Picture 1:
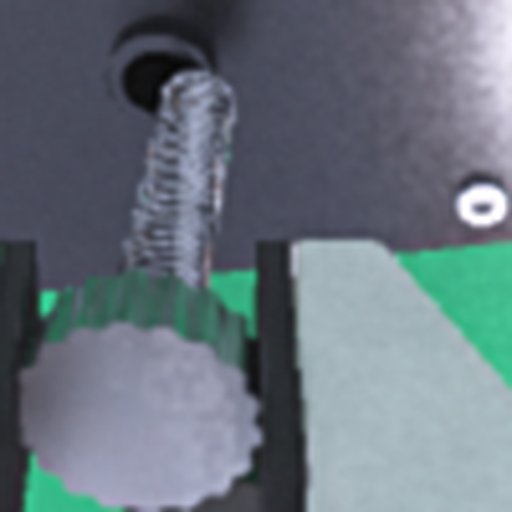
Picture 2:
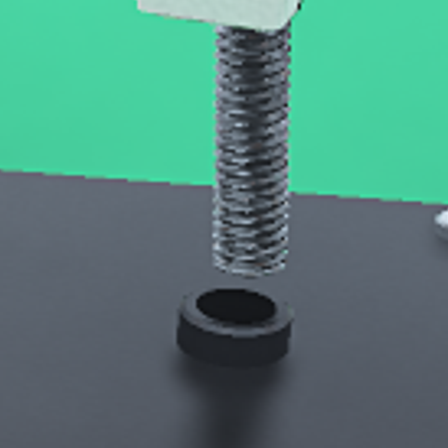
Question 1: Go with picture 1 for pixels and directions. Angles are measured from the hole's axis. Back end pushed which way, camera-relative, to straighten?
Away from the camera.
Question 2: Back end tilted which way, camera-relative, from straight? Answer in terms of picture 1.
Toward the camera.
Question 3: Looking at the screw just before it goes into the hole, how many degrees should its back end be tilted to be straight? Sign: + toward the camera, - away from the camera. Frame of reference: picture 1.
-5°
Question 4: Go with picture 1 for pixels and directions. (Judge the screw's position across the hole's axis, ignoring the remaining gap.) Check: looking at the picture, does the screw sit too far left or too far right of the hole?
Too far right
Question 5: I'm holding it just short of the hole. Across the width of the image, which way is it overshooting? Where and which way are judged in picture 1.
To the right.
